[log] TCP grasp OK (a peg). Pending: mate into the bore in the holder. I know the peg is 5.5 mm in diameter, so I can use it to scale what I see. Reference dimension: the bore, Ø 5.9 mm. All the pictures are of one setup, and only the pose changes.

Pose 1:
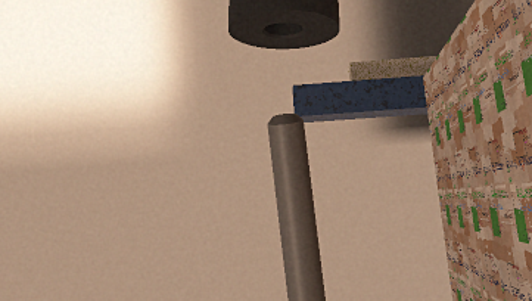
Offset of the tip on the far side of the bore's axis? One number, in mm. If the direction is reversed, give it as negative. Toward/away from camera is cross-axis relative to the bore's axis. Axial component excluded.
+5.0

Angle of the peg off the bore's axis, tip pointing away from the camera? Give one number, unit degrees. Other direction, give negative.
-21.0

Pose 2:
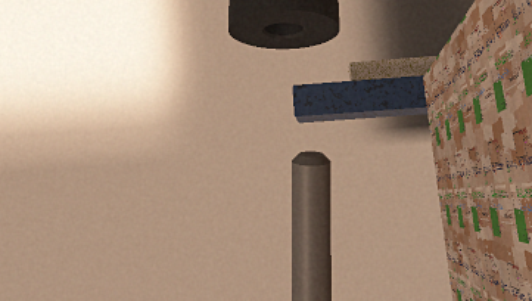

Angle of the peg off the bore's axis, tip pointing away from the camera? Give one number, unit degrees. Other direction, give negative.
-23.8

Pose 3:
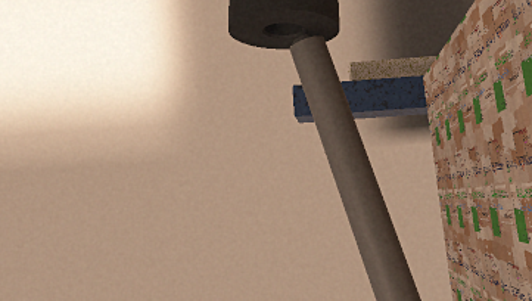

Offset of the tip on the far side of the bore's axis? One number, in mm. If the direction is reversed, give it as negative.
+0.5

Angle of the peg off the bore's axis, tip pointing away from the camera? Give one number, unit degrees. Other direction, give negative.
-1.4

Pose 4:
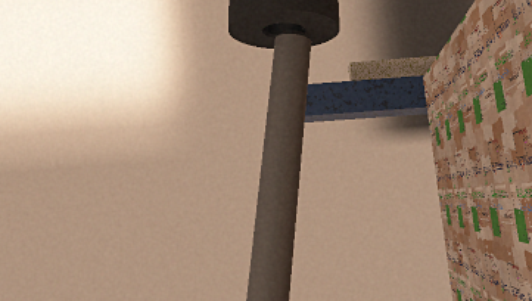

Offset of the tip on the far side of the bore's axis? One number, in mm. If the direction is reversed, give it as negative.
+0.6

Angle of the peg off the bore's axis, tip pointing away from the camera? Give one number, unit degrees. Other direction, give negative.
+0.4

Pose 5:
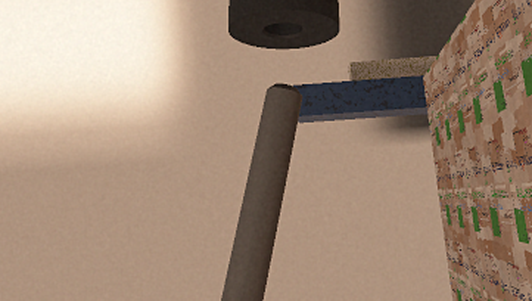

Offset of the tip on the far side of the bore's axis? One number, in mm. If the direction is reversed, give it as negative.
+3.3

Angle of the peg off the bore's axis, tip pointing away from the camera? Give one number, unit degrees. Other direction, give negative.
0.0
